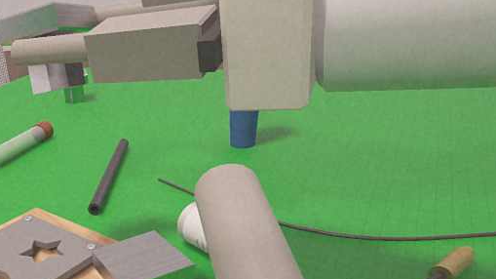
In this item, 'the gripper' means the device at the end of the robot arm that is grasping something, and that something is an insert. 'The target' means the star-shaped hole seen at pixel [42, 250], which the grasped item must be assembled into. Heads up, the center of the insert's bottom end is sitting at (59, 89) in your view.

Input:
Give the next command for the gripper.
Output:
Tilt the insert's top 2.6 degrees right and 13.9 degrees towards the camera, pivoting on its lower end. Twist it 16.5 degrees clockwise, as seen from its top. Shift the insert 22.3 mm left and 3.8 mm towards the camera. Then push it straight in.
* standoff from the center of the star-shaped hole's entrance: 87.3 mm
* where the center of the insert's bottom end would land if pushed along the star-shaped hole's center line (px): (80, 240)
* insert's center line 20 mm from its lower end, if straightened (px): (53, 46)
